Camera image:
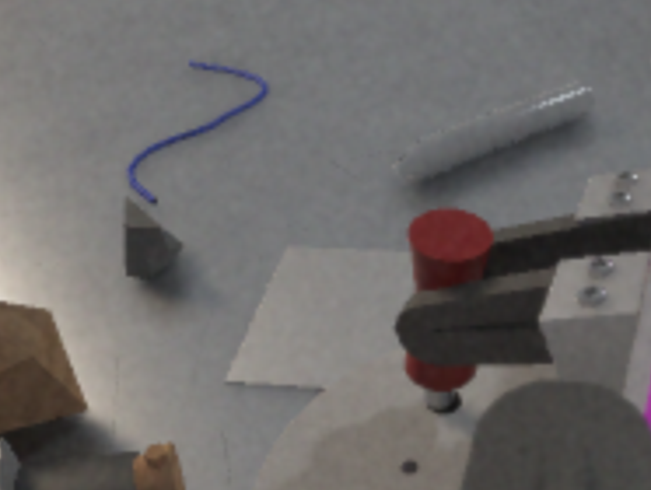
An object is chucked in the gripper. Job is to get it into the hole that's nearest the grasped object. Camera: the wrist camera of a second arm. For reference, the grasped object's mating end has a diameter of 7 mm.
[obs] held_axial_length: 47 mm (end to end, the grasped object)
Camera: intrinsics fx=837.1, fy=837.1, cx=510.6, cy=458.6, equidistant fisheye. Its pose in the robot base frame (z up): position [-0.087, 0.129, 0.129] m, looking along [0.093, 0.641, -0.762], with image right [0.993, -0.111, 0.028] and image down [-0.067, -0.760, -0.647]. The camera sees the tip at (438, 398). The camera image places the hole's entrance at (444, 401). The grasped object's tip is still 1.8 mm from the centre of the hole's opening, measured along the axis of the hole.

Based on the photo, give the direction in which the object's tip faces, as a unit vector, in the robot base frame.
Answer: [-0.08, 0.07, -0.99]
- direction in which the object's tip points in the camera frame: [-0.11, 0.60, 0.79]
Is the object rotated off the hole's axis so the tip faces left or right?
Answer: left
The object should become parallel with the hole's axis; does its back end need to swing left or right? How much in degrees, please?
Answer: left, 4°
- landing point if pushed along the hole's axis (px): (438, 403)
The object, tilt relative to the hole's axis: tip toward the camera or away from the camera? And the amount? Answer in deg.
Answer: away, 4°
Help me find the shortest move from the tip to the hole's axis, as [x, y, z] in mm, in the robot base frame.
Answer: [1.3, 0.7, 0.0]
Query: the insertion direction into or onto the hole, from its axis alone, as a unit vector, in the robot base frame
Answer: [0.00, 0.00, -1.00]
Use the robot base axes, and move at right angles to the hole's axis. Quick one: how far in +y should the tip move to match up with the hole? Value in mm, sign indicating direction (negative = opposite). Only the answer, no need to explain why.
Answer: 1
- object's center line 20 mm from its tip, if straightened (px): (435, 332)
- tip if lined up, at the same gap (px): (443, 395)
